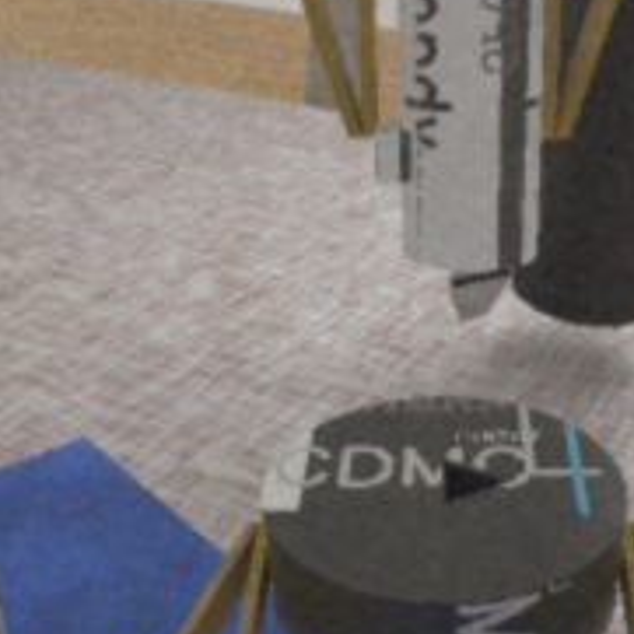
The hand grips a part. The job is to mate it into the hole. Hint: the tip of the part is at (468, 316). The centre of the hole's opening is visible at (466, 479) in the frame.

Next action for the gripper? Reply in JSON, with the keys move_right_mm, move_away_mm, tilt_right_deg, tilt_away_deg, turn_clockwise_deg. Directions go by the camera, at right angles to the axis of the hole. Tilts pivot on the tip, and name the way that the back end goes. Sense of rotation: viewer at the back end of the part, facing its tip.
{"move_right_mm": 0.0, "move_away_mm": 0.0, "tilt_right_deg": 0, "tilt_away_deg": 0, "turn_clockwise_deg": 0}
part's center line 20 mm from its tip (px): (470, 157)
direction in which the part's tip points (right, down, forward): [0.00, 0.83, 0.56]
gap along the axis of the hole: 23.7 mm
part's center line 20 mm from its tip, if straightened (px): (470, 157)
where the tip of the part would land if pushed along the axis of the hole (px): (466, 479)
